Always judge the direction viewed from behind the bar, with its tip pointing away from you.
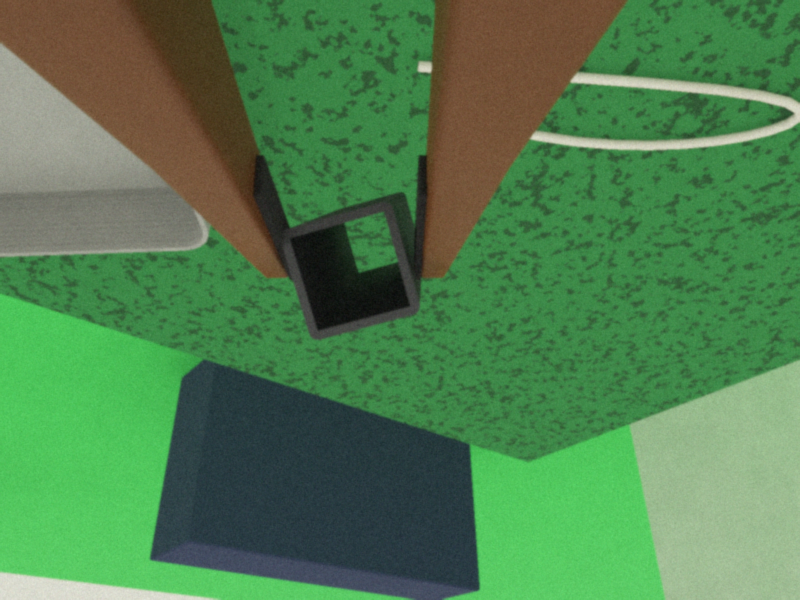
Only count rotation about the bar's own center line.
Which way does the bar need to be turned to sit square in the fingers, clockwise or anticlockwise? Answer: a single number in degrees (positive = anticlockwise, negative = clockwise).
-16
